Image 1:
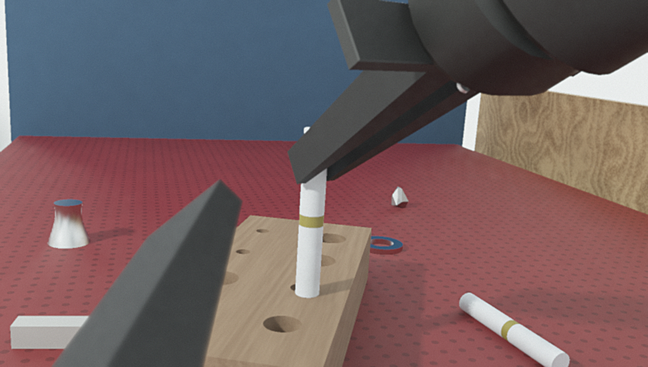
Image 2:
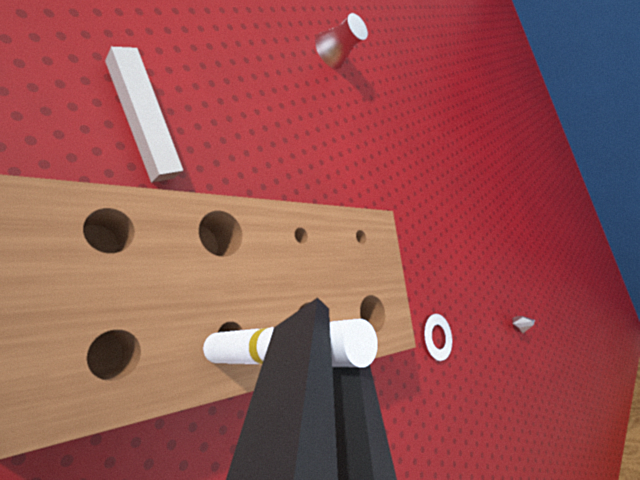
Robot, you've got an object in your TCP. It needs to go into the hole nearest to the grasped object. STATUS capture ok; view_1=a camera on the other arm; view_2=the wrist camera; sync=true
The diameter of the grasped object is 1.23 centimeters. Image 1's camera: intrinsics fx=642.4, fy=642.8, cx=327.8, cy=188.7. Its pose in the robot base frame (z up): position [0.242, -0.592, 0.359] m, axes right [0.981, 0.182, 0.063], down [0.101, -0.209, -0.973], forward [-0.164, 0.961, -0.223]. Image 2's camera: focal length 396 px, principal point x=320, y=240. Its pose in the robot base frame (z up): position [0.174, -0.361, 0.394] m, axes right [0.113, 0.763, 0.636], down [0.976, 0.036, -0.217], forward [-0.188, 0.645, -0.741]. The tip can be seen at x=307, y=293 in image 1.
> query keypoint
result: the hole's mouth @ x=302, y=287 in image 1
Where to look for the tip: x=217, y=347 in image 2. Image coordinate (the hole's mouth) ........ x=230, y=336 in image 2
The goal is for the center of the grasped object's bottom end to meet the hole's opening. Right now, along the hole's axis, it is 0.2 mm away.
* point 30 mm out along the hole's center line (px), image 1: x=305, y=233
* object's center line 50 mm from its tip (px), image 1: x=312, y=199
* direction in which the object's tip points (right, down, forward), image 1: [-0.06, 0.97, 0.22]
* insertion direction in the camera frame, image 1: [-0.06, 0.97, 0.22]
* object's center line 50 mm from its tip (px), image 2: x=284, y=345
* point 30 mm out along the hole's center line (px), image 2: x=267, y=333
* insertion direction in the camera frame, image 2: [-0.64, 0.22, 0.74]
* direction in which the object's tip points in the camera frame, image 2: [-0.64, 0.22, 0.74]
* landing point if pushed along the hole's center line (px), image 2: x=217, y=347
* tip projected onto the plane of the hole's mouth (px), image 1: x=307, y=293
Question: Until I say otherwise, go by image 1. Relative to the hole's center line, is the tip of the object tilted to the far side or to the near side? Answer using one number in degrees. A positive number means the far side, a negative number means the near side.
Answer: 0.0
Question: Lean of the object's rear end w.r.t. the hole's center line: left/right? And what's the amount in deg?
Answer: 0.0 degrees
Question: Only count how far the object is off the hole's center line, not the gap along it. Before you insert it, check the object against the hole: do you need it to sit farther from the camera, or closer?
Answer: Farther
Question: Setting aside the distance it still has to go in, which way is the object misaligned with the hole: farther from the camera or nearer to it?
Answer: Nearer
